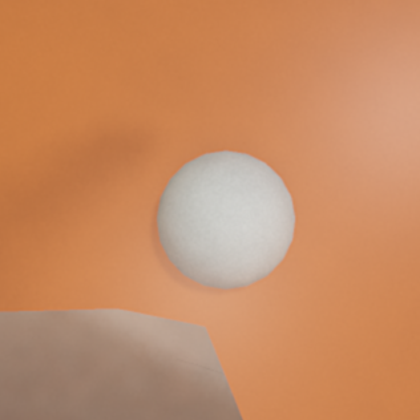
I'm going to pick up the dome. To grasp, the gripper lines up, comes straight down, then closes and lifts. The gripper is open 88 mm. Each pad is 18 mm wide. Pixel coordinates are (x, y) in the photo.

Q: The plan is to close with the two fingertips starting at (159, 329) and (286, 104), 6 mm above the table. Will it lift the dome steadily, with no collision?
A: Yes
